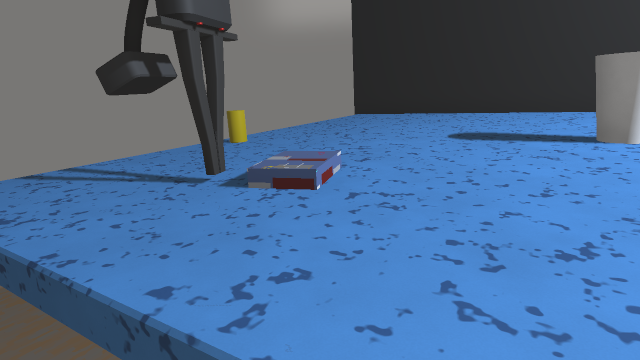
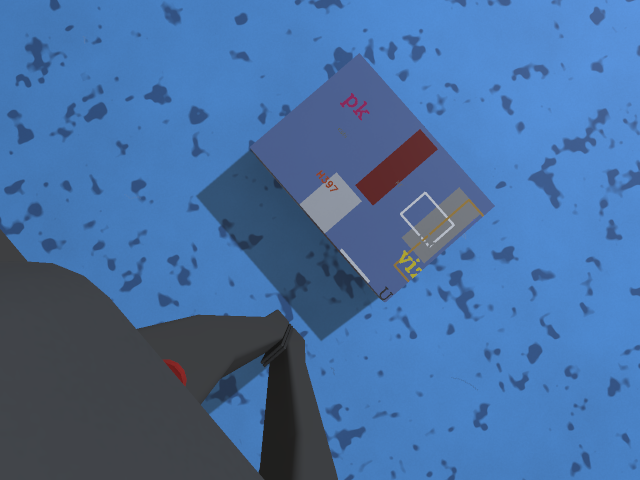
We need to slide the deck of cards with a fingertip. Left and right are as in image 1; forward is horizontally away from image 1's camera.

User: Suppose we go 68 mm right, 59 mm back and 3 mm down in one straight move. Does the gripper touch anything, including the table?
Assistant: Yes
